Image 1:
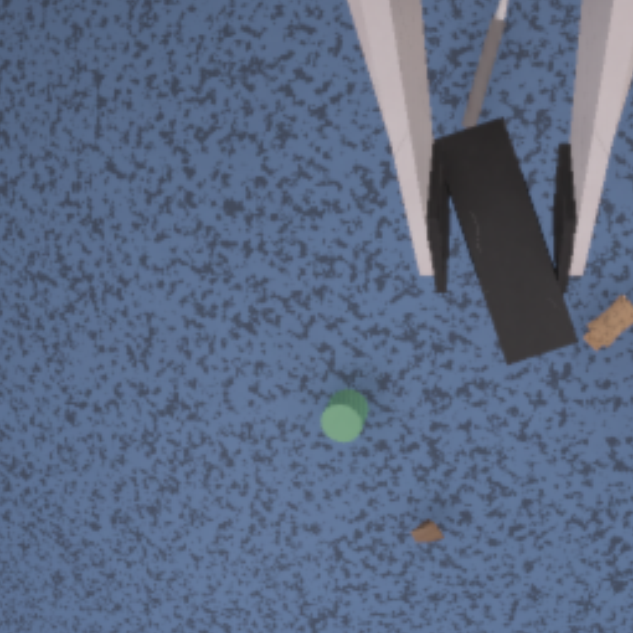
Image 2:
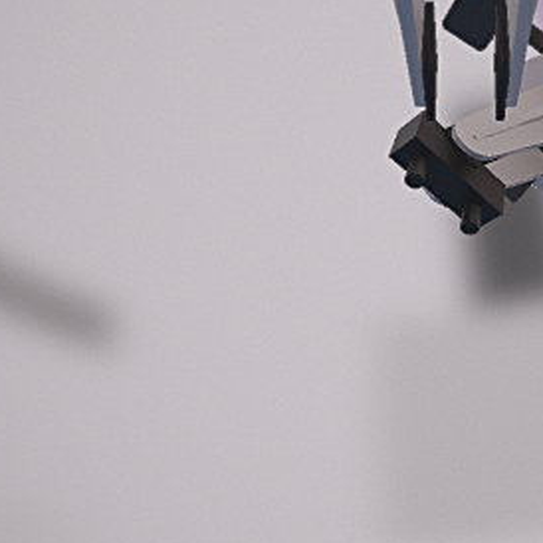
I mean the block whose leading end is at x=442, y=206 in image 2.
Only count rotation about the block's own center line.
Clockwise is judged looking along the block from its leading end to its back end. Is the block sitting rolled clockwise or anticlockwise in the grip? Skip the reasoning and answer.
Clockwise

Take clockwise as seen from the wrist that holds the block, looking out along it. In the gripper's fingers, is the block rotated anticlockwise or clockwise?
Anticlockwise
